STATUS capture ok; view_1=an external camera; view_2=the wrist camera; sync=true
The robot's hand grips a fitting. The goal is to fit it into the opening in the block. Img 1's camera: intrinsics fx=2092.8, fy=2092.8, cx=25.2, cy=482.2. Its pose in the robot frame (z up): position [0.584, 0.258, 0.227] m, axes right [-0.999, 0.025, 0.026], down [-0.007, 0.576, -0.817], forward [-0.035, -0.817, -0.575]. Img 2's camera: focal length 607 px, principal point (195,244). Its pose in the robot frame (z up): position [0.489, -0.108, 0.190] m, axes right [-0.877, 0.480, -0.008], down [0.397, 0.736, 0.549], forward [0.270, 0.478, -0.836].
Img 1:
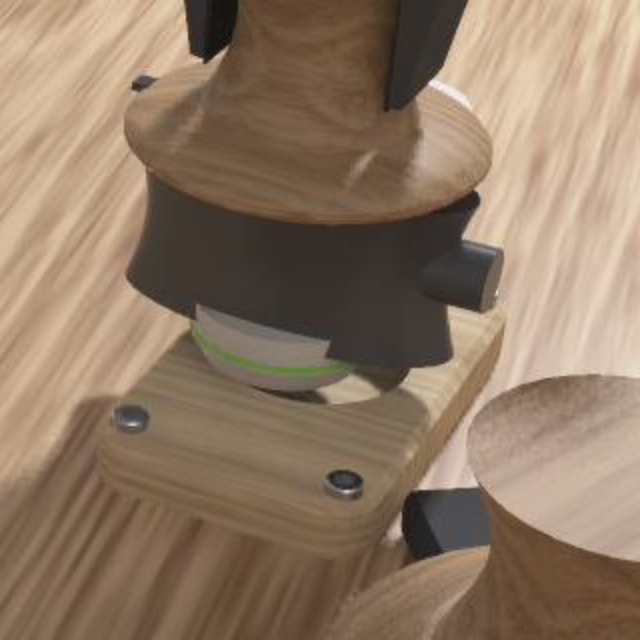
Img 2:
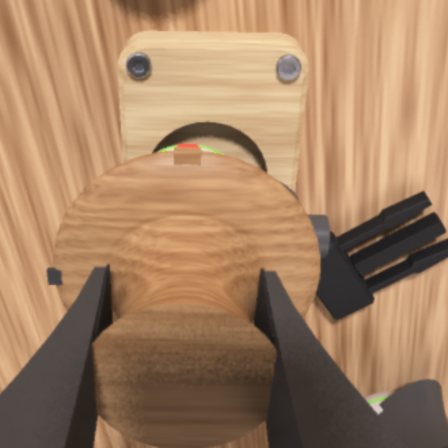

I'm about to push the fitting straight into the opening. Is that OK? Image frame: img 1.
No. Shift the fitting 5.5 mm right and 1.8 mm away from the camera. Then guide it straight in.
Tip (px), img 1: (280,350)
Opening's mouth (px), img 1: (313,350)
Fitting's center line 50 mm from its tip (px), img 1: (314,70)
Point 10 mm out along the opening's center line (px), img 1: (319,298)
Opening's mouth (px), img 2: (206,179)
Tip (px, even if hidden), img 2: (189,191)
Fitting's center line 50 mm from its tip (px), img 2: (185,303)
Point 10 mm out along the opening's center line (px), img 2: (206,197)
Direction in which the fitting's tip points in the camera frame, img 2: [0.01, -0.53, 0.85]
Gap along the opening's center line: 0.4 mm
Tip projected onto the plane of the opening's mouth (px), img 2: (189,190)
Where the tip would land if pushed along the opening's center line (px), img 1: (280,352)
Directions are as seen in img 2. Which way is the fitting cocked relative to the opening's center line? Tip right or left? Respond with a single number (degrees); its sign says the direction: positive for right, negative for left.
0
